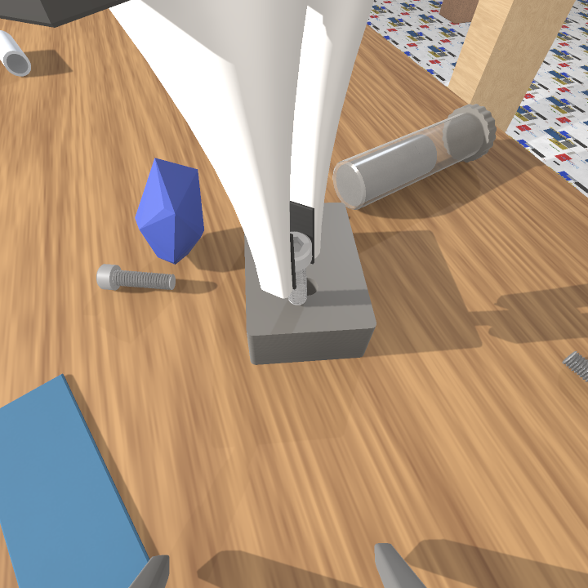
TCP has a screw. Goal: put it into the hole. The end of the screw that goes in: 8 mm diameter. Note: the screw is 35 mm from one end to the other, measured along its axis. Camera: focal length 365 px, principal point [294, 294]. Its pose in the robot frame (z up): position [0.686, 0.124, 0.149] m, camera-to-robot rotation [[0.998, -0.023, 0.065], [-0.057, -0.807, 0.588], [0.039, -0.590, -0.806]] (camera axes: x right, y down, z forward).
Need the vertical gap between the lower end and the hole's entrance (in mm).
2.0 mm
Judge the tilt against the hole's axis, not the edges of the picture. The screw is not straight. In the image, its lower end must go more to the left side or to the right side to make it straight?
left
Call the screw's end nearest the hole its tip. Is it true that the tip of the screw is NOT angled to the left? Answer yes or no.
yes
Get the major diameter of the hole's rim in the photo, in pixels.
22 px
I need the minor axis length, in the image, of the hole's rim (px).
18 px
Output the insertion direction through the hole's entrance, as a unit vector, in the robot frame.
[0.00, 0.00, -1.00]
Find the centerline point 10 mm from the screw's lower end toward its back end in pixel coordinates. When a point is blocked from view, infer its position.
[296, 284]
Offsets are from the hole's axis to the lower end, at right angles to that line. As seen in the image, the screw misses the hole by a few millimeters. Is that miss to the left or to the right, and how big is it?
To the left, 3.4 mm
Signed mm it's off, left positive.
3.4 mm
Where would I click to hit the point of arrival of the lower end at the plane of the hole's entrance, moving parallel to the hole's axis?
[297, 299]
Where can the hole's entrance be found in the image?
[306, 286]
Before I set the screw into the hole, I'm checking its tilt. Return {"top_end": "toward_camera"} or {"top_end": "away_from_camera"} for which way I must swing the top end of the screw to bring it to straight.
{"top_end": "away_from_camera"}
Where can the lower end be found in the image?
[297, 297]
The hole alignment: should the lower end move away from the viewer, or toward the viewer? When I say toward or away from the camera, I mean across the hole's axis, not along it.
Away
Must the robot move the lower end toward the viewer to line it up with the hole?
No
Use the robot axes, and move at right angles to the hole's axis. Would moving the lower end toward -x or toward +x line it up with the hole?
+x
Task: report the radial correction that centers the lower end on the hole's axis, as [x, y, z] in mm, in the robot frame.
[4.4, 6.9, 0.0]
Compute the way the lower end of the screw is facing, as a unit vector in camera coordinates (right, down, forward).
[0.05, 0.50, 0.86]
